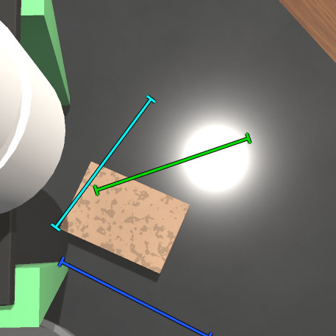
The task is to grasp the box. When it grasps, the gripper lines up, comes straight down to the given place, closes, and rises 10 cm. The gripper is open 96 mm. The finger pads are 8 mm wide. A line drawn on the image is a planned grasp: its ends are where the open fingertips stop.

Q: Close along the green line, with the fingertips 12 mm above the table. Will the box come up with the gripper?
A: No.
